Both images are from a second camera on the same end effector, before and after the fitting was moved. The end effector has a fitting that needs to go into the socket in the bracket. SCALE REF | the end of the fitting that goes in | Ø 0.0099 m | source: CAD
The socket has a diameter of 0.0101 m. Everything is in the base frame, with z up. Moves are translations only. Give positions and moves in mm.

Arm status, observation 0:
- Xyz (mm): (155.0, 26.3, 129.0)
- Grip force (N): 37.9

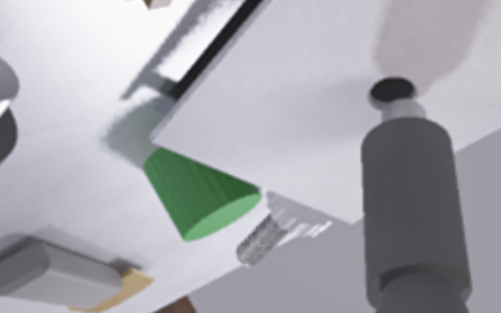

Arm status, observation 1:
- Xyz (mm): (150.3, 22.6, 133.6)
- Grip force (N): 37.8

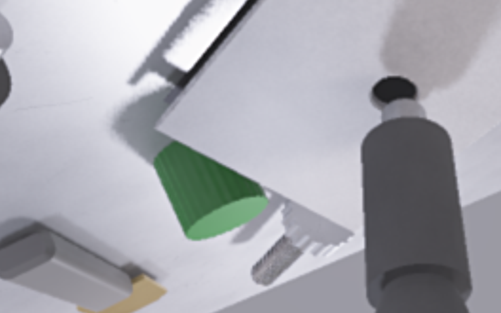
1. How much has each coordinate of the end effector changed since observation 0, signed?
(-4.7, -3.7, 4.6)
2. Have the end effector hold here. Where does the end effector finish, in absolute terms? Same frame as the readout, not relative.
(150.3, 22.6, 133.6)
